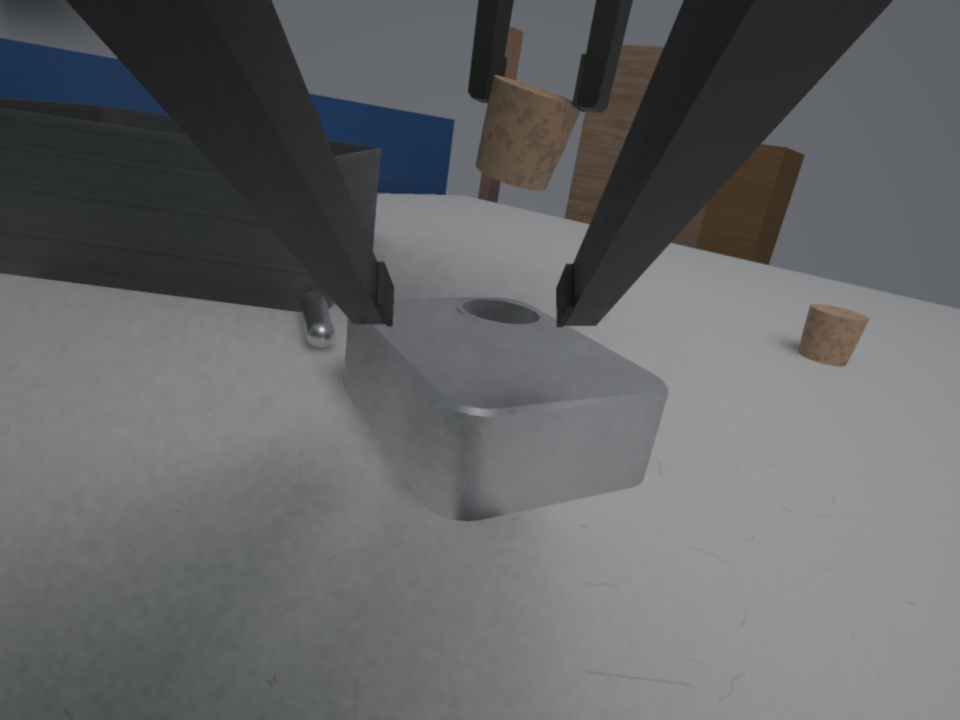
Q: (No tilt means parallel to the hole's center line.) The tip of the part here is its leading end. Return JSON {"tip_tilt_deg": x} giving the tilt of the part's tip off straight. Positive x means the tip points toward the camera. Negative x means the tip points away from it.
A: {"tip_tilt_deg": -8}
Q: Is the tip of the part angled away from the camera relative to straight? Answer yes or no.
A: yes
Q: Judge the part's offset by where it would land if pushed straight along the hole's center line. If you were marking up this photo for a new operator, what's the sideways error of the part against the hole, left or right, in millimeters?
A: Left, 4.2 mm
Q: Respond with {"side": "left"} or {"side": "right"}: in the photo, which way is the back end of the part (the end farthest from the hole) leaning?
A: {"side": "right"}
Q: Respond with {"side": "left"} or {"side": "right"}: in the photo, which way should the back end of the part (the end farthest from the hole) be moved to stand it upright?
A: {"side": "left"}
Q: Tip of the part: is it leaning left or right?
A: Left.
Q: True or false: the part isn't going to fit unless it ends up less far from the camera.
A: True
